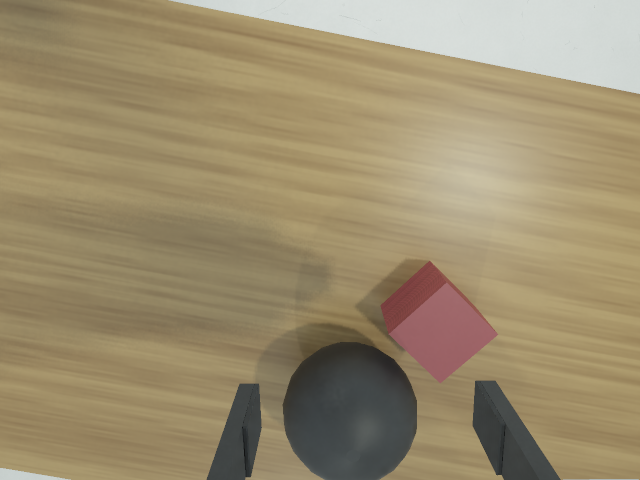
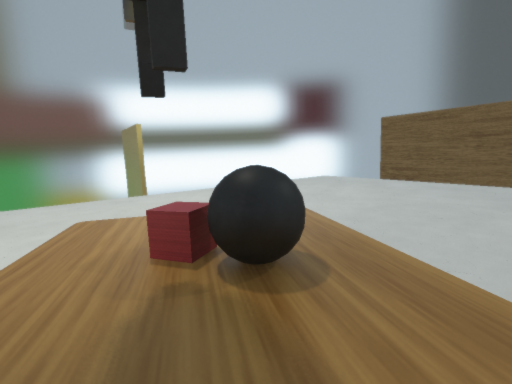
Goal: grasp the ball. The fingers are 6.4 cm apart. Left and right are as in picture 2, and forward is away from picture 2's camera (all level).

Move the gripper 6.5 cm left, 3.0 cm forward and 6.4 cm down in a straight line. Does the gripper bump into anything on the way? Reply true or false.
false
